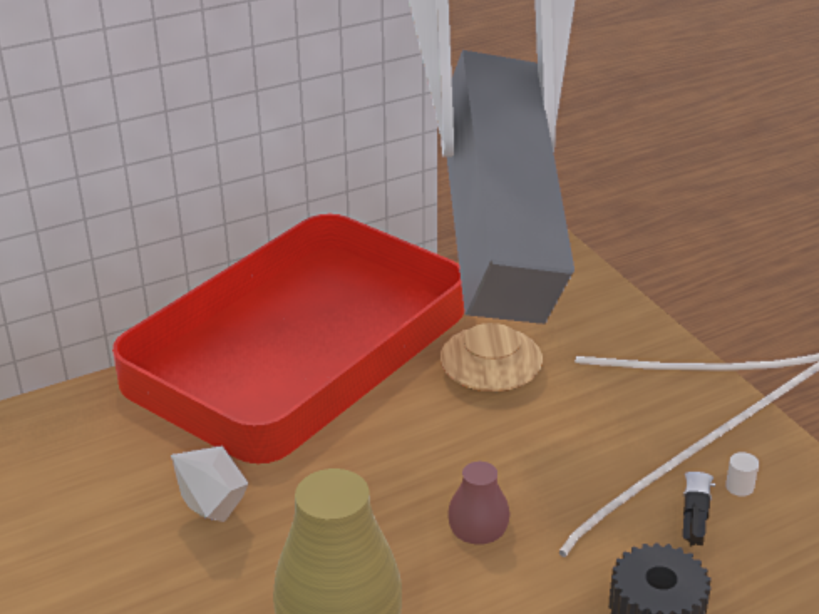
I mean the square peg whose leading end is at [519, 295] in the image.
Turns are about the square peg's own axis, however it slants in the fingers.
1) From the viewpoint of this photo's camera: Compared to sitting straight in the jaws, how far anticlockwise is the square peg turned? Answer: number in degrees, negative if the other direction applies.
-14.2
